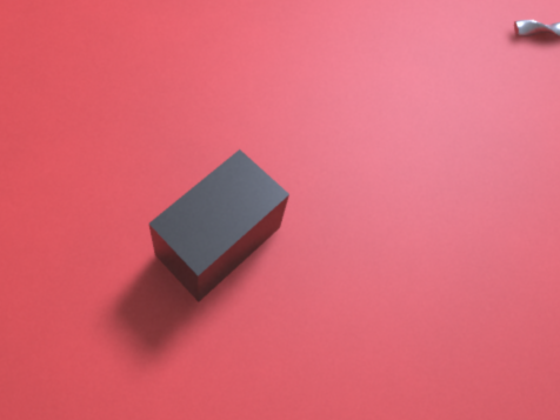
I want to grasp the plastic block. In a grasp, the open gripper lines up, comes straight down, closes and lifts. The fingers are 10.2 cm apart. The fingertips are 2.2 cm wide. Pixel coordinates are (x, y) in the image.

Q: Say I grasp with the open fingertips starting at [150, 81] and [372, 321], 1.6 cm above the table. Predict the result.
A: It's held firmly, and lifts cleanly.
